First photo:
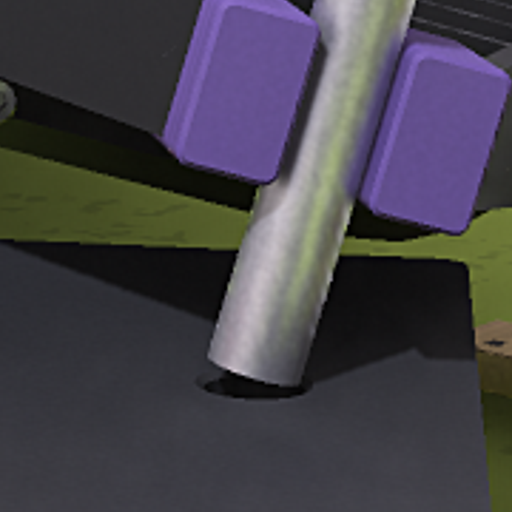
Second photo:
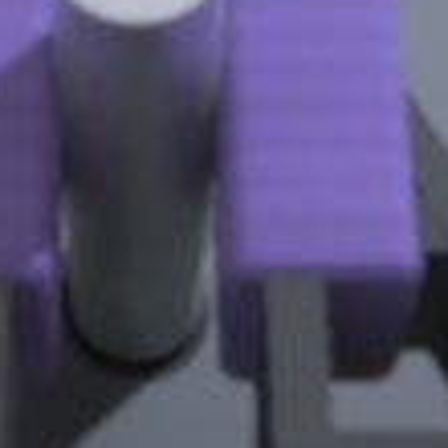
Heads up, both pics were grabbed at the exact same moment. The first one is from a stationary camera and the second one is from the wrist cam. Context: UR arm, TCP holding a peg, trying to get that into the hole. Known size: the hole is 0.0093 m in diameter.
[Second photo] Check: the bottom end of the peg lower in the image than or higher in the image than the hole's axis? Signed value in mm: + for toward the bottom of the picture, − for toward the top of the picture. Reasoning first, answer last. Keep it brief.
Tip at (138, 291), hole at (130, 300)
Gap along the axis ≈ 1.3 mm
Pushed straight in, it lands at (132, 299)
Its miss has a component of 1.3 px toward the top of the picture
Scale that way ≈ 15.15 px/mm
Offset = 1.3 / 15.15 = 0.1 mm
=> -0.1
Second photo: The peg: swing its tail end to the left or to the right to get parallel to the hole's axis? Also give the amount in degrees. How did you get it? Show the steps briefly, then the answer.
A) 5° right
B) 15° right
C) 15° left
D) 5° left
Tip at (138, 291)
30 mm back along its center line: (138, 75)
If it were straight, that would be at (284, 73)
The difference has a component of 142.6 px to the left
At about 18.05 px/mm, that's 142.6 / 18.05 = 7.9 mm
Its tail end leans asin(7.9 / 30) = 15° that way, so its tip points to the right
=> B
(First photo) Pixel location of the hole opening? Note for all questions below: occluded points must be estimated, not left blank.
(254, 383)
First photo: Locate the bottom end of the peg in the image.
(253, 369)
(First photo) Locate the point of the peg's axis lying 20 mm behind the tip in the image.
(317, 158)
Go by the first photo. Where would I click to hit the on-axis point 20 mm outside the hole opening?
(262, 165)
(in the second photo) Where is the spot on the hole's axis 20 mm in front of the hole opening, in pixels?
(221, 166)
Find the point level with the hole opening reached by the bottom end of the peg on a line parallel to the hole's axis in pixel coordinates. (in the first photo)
(253, 383)
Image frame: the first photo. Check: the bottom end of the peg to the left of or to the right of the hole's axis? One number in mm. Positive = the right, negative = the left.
-0.1
